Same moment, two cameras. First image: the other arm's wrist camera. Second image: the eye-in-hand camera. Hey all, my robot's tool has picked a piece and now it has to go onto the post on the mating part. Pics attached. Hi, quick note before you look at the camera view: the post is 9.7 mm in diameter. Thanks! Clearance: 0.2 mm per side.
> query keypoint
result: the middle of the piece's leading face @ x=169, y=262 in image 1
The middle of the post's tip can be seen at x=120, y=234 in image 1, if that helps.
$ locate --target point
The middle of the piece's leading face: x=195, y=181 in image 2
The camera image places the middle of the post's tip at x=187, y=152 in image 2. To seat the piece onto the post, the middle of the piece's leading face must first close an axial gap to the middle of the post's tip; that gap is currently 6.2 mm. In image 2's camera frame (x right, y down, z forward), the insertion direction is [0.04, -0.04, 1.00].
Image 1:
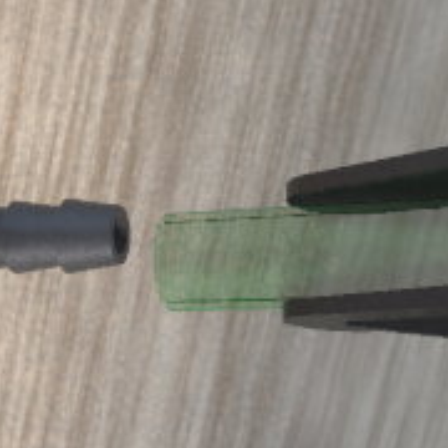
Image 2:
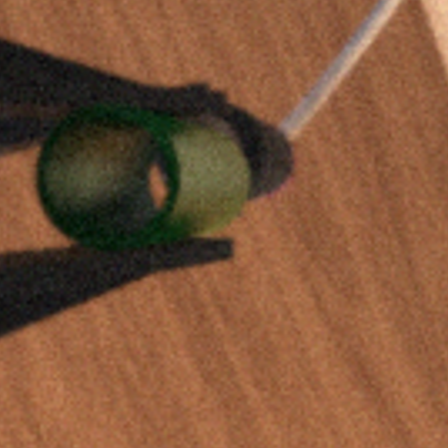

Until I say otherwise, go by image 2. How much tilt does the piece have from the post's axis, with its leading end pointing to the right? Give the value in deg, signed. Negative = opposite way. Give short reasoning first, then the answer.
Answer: Leading end at x=195, y=181
30 mm back along its center line: x=146, y=178
If it were straight, that would be at x=164, y=183
The difference has a component of 18.2 px to the left
At about 10.79 px/mm, that's 18.2 / 10.79 = 1.7 mm
Its tail end leans asin(1.7 / 30) = 3° that way, so its leading end points to the right
Answer: 3

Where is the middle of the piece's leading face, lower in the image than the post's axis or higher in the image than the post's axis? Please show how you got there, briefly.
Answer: Leading end at x=195, y=181, post at x=187, y=152
Gap along the axis ≈ 6.2 mm
Pushed straight on, it lands at x=200, y=180
Its miss has a component of 28.7 px toward the bottom of the picture
Scale that way ≈ 8.77 px/mm
Offset = 28.7 / 8.77 = 3.3 mm
Answer: lower

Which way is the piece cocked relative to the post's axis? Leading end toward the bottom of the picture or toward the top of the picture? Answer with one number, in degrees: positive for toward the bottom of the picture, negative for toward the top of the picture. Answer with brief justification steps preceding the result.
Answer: Leading end at x=195, y=181
30 mm back along its center line: x=146, y=178
If it were straight, that would be at x=164, y=183
The difference has a component of 4.5 px toward the top of the picture
At about 10.84 px/mm, that's 4.5 / 10.84 = 0.4 mm
Its tail end leans asin(0.4 / 30) = 1° that way, so its leading end points toward the bottom of the picture
Answer: 1
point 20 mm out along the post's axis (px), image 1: x=279, y=231
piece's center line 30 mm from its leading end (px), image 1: x=421, y=252
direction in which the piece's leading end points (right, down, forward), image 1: [-0.88, 0.04, 0.47]
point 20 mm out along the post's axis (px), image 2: x=168, y=150
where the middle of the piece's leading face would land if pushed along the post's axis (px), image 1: x=122, y=262

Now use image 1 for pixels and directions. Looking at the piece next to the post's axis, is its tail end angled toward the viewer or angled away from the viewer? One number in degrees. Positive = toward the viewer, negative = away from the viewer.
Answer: 3
